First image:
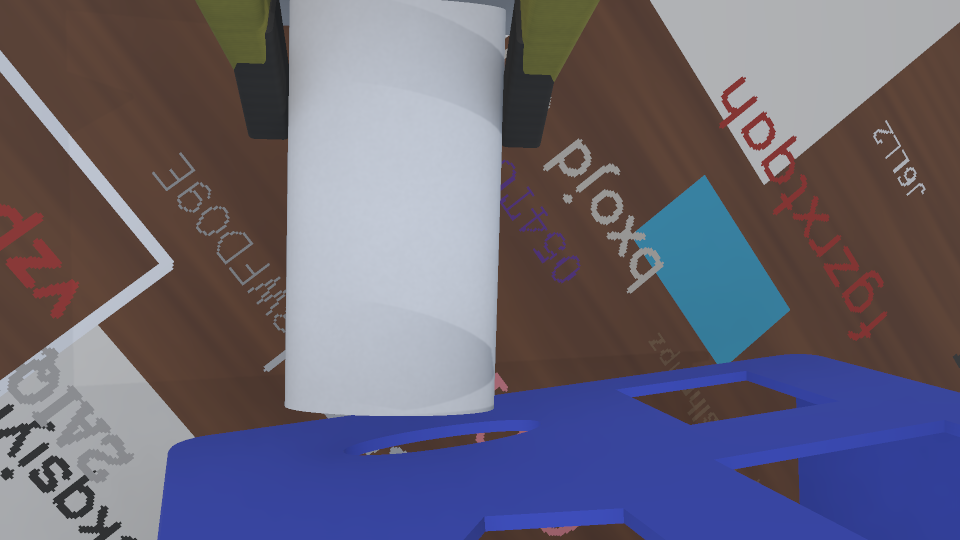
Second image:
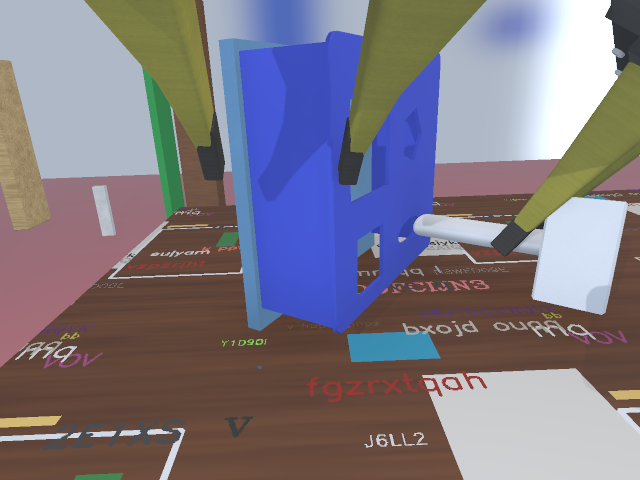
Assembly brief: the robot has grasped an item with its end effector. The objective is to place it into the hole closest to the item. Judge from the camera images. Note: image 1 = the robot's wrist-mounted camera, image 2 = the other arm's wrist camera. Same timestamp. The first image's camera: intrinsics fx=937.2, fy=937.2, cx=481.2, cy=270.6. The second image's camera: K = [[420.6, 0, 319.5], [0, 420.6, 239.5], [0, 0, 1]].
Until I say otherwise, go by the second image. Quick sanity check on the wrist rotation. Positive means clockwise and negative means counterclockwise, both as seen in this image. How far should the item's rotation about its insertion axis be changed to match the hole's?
-12°
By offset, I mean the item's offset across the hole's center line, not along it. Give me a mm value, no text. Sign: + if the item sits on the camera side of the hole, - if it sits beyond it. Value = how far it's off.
-7.9
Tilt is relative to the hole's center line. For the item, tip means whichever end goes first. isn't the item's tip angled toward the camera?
no
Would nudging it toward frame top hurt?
Yes
